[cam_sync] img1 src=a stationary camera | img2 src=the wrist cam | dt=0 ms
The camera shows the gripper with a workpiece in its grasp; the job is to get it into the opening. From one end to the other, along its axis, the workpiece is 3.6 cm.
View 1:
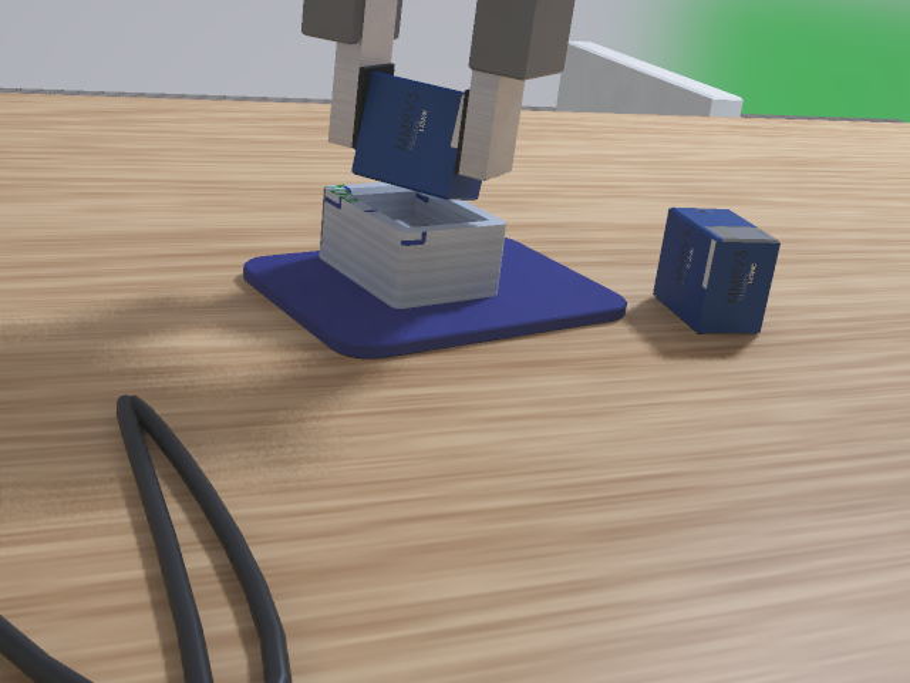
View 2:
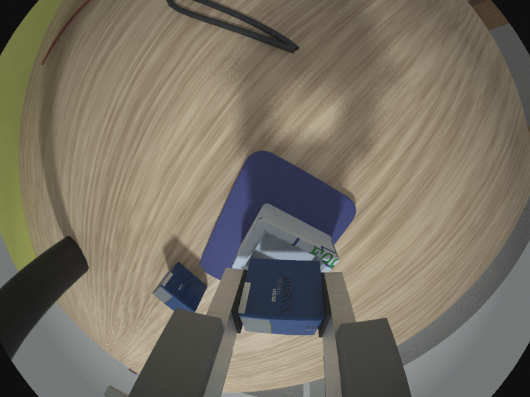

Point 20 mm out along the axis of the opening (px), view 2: (283, 288)
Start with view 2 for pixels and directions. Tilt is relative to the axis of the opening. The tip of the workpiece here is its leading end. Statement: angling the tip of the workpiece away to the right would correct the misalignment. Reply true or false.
false
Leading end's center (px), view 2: (284, 271)
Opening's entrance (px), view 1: (413, 204)
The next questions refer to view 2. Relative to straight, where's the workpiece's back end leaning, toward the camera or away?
It's leaning away from the camera.
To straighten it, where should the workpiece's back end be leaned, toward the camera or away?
It should be leaned toward the camera.
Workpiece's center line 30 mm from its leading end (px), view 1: (433, 102)
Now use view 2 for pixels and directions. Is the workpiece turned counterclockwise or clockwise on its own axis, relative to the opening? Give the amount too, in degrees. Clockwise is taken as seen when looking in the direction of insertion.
Counterclockwise, 28.5°
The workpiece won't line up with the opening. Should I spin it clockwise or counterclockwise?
Spin it 28.5° clockwise.
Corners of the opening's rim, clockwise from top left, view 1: (347, 190), (416, 185), (481, 219), (409, 225)
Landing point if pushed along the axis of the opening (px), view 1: (413, 204)
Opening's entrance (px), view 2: (284, 266)
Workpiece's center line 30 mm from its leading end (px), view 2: (280, 317)
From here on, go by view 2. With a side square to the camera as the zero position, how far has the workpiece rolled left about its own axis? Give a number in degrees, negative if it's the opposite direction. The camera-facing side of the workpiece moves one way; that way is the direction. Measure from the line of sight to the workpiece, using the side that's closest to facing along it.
+0.4
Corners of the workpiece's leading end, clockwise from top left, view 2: (252, 257), (317, 260), (311, 283), (255, 280)
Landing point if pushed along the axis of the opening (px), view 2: (284, 265)
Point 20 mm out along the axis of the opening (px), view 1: (418, 148)
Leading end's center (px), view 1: (414, 187)
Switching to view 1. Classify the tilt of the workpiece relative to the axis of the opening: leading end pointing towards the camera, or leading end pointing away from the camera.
Towards
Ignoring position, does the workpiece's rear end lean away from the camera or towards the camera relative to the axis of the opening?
Away
